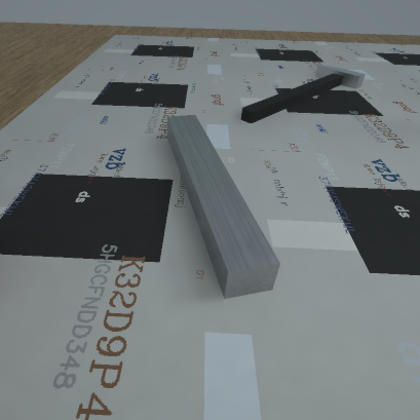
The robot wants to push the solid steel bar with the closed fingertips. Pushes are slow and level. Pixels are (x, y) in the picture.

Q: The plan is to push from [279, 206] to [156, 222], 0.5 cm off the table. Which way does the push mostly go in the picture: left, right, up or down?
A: left

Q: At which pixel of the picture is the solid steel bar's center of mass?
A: [205, 179]

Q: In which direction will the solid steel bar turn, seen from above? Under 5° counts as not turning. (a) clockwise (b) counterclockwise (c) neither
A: a
